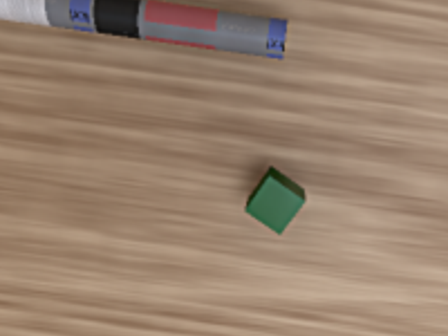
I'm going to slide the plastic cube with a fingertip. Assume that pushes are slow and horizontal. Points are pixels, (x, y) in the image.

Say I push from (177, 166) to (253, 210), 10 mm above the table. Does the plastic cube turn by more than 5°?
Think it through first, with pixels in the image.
In the image, it goes mostly right.
The center of mass is at (275, 200).
The push's line passes below the center of mass.
Pushing right, below the center of mass, turns it counterclockwise.
Answer: Yes
